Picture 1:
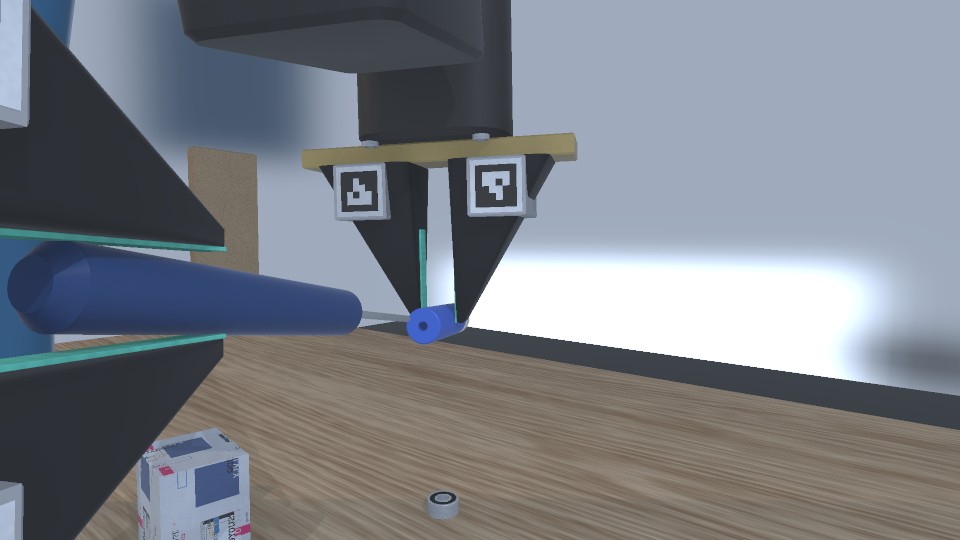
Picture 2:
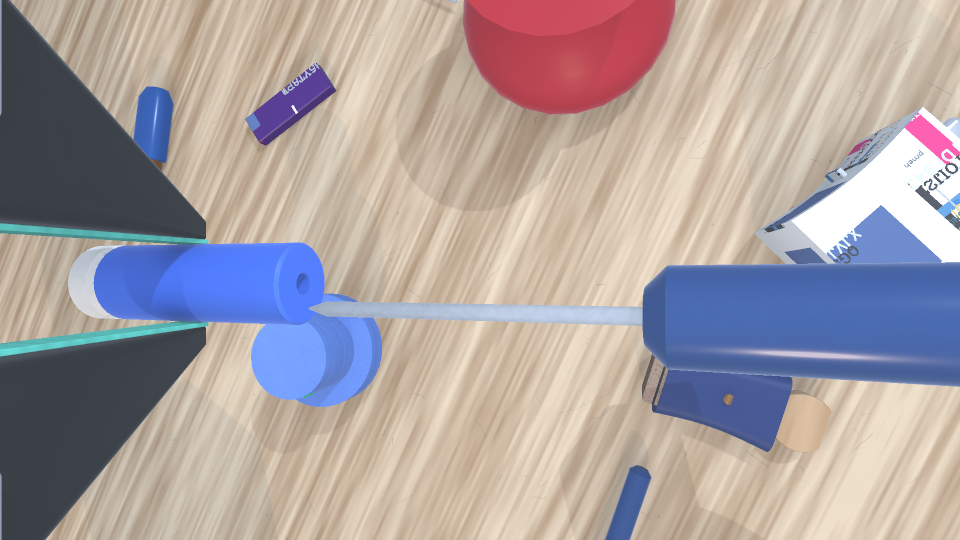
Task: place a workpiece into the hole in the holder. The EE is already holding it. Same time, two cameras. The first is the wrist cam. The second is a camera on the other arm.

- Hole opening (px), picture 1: (422, 326)
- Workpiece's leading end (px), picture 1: (410, 319)
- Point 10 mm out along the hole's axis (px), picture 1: (410, 329)
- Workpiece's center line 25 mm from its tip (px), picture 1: (373, 315)
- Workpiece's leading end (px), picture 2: (309, 308)
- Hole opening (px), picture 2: (303, 283)
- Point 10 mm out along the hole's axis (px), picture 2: (374, 284)
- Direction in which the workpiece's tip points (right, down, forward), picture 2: [-0.93, 0.01, 0.38]
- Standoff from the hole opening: 2.4 mm
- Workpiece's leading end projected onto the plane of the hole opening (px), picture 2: (292, 307)
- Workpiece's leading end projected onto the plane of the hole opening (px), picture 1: (413, 318)
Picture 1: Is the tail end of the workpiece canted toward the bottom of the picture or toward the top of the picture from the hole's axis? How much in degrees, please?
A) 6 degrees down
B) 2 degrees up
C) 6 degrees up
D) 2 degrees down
C
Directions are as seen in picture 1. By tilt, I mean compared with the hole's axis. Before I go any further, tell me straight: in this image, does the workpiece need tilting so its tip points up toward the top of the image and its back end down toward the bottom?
Yes
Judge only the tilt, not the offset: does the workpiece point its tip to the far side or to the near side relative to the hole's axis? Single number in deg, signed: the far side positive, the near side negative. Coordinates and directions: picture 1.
2
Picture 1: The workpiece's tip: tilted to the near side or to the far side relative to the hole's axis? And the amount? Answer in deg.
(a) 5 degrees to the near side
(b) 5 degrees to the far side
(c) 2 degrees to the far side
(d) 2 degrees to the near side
c
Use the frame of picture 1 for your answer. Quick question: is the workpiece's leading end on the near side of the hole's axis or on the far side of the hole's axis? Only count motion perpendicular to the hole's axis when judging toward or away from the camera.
Far side
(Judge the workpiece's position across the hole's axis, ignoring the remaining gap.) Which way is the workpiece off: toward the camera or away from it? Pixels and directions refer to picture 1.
Away from the camera, 2.4 mm.
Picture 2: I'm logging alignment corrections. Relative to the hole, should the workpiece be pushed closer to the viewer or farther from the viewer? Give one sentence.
It should be pushed farther from the viewer.
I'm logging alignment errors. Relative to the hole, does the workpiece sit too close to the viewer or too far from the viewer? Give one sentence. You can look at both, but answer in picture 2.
It sits too close to the viewer.
